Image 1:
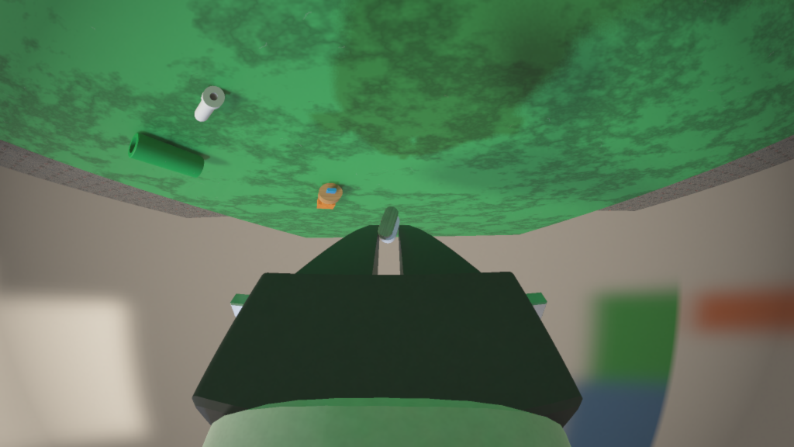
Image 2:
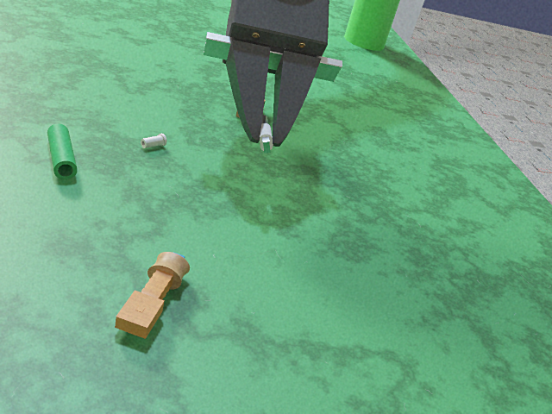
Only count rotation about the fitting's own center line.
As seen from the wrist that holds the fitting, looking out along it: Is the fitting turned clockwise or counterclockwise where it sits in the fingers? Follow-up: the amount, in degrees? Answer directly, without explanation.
18 deg clockwise
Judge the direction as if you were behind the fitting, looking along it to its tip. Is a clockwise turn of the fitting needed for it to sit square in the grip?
No
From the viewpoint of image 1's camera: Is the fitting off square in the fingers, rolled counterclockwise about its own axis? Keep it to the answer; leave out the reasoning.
No
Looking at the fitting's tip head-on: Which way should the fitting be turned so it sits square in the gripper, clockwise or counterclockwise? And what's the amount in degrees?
18 deg clockwise
